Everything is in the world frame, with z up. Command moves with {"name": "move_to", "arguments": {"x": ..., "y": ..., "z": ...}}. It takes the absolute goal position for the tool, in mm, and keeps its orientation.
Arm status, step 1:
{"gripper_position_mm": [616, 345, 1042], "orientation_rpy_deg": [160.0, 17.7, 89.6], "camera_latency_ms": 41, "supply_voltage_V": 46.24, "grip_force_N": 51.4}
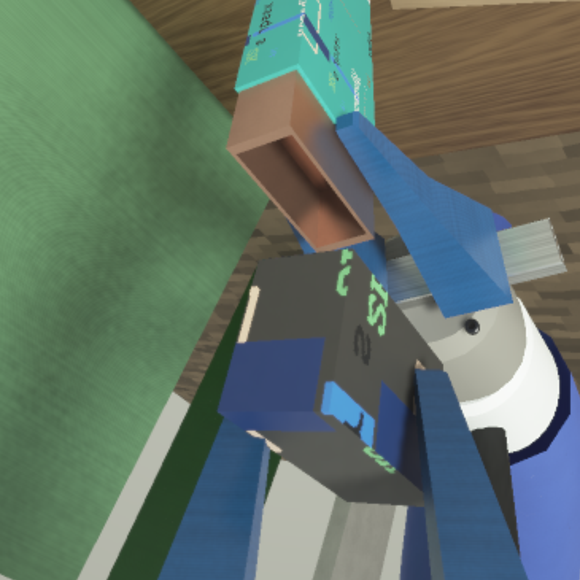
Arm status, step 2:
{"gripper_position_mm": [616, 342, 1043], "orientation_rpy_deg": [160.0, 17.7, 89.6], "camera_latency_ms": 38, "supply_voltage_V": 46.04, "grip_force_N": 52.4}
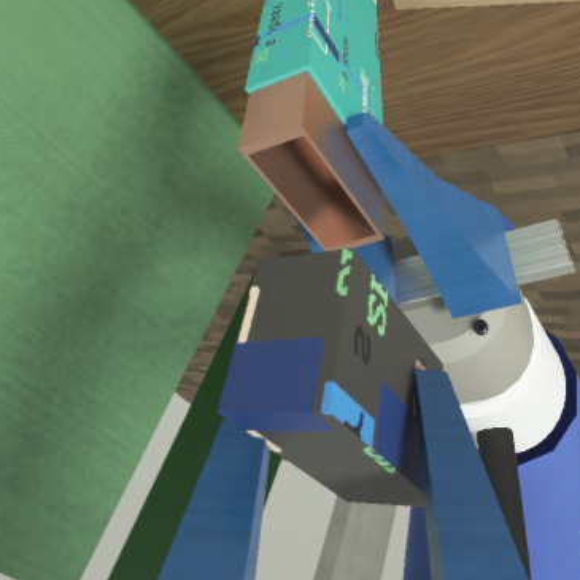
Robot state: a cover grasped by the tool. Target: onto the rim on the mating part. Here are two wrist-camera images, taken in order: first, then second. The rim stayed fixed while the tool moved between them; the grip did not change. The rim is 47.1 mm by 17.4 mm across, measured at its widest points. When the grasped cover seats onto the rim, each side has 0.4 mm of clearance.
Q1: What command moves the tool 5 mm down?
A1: {"name": "move_to", "arguments": {"x": 616, "y": 342, "z": 1038}}
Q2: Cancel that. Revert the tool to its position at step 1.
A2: {"name": "move_to", "arguments": {"x": 616, "y": 345, "z": 1042}}
